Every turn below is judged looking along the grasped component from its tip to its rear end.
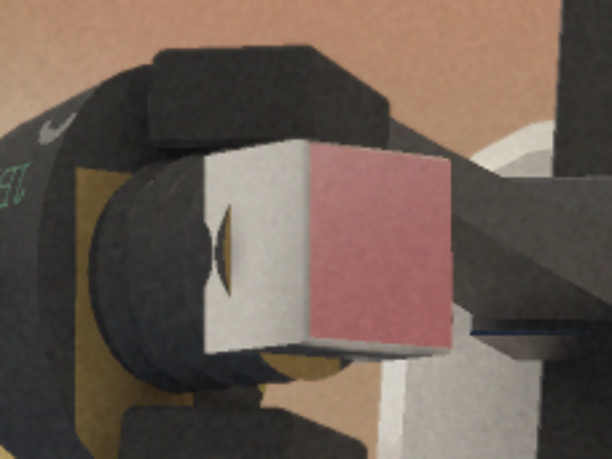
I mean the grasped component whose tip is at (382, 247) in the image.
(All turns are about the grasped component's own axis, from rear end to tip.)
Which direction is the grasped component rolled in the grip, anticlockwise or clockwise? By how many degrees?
Anticlockwise, 6°
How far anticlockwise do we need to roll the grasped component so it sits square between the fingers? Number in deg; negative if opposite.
-6
